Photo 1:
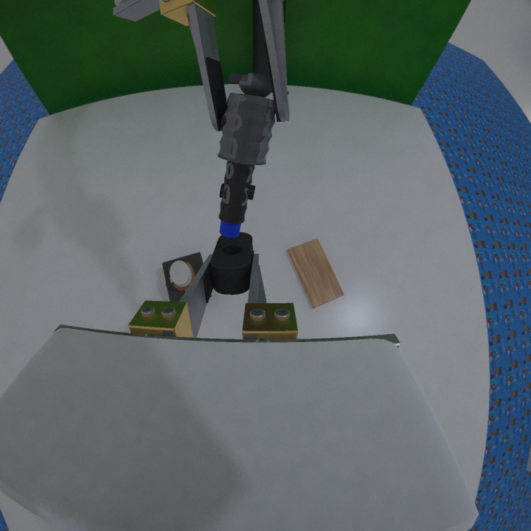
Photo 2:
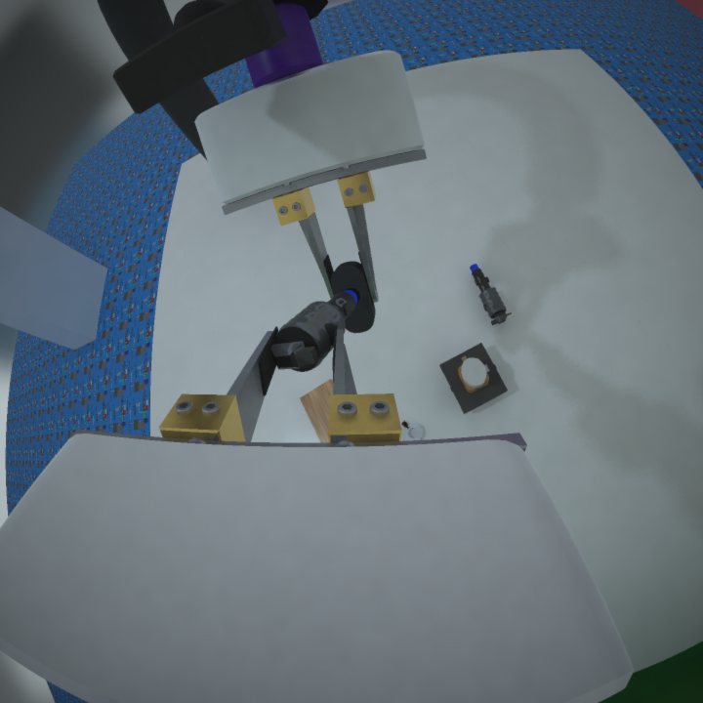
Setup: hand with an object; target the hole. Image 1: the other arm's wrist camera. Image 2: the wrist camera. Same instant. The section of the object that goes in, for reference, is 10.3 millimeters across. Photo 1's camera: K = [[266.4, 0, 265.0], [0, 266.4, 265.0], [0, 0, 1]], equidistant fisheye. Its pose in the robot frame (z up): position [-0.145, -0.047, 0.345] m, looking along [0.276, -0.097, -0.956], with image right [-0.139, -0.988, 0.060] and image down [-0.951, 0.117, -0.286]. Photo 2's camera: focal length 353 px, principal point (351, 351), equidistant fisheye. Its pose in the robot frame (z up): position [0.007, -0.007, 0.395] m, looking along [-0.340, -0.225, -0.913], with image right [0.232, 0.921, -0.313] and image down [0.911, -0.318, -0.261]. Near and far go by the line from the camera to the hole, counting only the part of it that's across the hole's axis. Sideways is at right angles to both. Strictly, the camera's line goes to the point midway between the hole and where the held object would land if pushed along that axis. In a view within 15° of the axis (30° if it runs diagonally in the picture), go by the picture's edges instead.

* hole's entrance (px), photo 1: (232, 249)
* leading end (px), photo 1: (229, 233)
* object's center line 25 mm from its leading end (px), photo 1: (236, 186)
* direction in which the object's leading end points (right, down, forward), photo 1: [-0.20, 0.83, 0.52]
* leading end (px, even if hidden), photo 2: (349, 298)
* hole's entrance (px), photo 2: (351, 296)
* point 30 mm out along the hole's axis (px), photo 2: (344, 313)
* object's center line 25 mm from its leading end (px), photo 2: (333, 313)
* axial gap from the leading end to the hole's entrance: 1.07 cm
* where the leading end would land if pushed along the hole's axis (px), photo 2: (351, 292)
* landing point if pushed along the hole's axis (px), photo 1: (230, 251)
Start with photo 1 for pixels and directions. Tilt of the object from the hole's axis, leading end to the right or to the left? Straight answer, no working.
left
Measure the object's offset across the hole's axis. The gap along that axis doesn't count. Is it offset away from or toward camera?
Toward
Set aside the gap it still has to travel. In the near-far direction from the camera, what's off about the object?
It's too near the camera.
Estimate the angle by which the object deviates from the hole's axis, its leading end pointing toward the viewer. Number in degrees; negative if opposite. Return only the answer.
-3.2
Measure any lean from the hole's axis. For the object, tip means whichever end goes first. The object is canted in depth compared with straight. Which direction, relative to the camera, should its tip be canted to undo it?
Toward the camera
